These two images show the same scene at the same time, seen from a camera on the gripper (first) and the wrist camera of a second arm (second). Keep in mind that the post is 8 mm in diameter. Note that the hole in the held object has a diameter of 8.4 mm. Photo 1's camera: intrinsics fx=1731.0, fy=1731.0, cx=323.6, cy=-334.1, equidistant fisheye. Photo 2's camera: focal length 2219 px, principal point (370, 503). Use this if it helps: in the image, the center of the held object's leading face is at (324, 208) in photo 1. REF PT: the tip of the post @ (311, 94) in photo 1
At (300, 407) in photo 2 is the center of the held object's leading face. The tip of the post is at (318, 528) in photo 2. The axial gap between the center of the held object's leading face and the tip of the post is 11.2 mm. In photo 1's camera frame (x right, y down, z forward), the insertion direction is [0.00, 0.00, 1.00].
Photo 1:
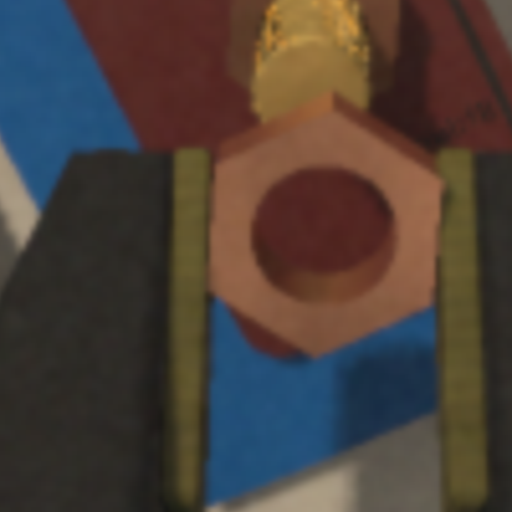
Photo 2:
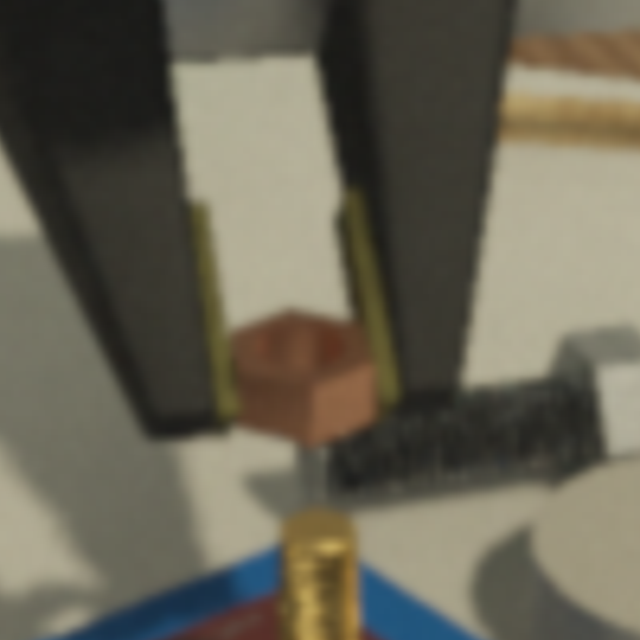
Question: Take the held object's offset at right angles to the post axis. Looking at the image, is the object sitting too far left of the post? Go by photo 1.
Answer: No

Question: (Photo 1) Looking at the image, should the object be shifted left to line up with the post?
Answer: Yes

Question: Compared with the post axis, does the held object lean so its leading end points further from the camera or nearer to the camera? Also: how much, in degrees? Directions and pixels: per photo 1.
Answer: Further, 4.5°

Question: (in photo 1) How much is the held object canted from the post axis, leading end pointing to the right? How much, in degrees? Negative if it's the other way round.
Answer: 0.2

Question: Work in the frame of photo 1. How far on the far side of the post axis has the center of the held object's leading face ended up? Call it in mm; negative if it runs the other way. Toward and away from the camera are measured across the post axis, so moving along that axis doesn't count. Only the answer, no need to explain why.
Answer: 4

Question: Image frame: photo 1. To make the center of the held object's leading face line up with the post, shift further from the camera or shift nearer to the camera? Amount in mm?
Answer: Nearer, 4 mm
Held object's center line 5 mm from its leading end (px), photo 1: (324, 228)
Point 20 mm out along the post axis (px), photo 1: (308, 184)
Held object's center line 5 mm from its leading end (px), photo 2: (301, 362)
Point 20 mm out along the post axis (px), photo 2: (318, 343)
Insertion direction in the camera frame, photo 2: [-0.01, 0.86, 0.51]
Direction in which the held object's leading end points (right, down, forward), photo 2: [-0.03, 0.82, 0.57]
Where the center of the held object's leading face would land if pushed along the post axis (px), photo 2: (300, 507)
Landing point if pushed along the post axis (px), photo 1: (324, 156)

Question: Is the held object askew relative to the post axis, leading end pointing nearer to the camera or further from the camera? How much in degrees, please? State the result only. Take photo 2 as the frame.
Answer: Further, 4.4°
